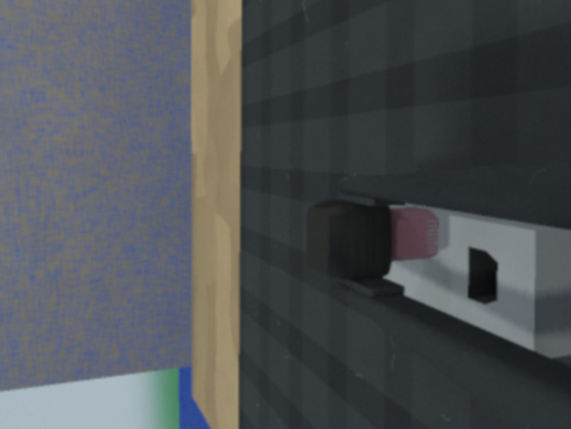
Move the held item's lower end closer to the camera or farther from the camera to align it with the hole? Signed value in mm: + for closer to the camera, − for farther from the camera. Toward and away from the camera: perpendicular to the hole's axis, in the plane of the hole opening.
+7.8
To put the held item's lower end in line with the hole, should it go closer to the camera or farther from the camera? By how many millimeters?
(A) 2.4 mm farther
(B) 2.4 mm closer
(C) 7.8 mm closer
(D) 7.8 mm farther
C
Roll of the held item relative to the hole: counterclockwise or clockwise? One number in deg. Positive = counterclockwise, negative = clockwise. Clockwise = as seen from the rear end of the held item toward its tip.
0
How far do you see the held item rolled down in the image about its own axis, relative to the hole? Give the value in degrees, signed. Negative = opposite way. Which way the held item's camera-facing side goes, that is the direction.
0
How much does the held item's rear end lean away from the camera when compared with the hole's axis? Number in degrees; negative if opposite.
0
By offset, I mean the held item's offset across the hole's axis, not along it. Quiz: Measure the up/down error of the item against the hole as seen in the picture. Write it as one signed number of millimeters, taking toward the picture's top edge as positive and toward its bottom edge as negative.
+13.0 mm
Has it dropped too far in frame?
No
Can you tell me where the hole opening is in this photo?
(482, 276)
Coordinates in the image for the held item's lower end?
(427, 233)
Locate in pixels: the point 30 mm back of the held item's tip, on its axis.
(336, 238)
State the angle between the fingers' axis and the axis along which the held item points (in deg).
90 degrees
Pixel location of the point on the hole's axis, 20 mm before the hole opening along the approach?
(423, 282)
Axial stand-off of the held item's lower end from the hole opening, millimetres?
9.5 mm
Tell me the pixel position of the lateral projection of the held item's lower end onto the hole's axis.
(455, 279)
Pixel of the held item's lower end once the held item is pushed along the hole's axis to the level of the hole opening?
(453, 231)
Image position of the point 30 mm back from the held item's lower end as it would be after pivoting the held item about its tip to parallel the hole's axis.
(336, 238)
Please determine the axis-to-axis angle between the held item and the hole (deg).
0 degrees
